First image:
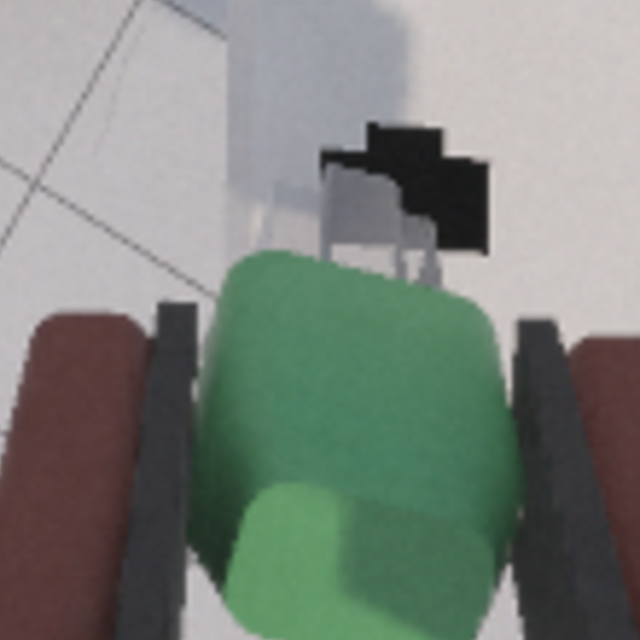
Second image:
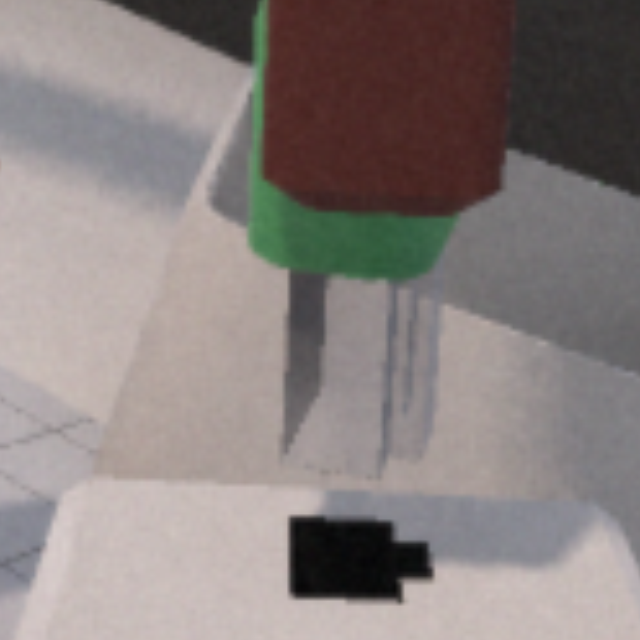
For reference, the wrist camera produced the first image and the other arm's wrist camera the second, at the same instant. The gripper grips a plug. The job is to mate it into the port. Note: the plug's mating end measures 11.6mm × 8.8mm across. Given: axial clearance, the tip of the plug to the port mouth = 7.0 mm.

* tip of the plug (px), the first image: (341, 240)
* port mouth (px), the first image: (403, 201)
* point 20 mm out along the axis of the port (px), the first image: (387, 342)
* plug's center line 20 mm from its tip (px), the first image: (349, 400)
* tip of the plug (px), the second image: (348, 434)
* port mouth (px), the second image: (343, 556)
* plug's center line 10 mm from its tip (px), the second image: (355, 299)
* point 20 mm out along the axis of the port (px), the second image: (359, 268)
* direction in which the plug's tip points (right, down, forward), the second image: [-0.04, 0.97, 0.24]
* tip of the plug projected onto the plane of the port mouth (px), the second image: (343, 531)
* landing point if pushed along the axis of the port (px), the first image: (349, 196)
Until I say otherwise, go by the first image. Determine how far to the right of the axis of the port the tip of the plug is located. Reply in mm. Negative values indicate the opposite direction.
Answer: -4.0
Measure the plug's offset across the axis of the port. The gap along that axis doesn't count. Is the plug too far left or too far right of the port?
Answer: left
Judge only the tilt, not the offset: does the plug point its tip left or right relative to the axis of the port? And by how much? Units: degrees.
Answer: 6 degrees left
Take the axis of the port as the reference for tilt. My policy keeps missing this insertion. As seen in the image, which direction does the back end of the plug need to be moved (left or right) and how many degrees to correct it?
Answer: Left, 6 degrees
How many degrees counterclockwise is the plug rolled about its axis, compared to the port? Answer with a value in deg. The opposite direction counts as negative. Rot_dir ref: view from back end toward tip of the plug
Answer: -14
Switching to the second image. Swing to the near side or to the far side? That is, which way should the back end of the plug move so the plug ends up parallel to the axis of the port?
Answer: far side
